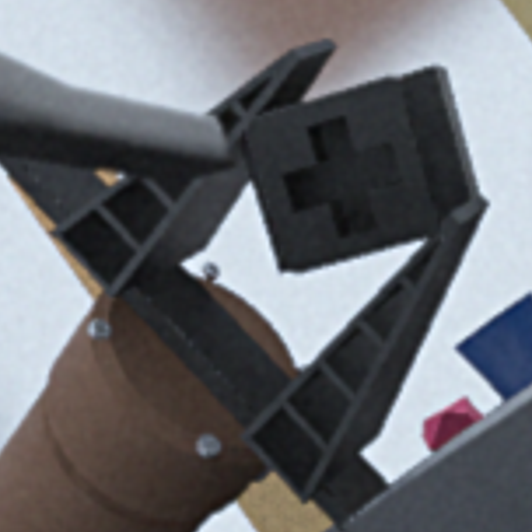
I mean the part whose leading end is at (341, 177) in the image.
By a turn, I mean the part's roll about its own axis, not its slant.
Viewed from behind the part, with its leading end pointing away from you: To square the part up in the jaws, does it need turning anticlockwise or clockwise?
Clockwise
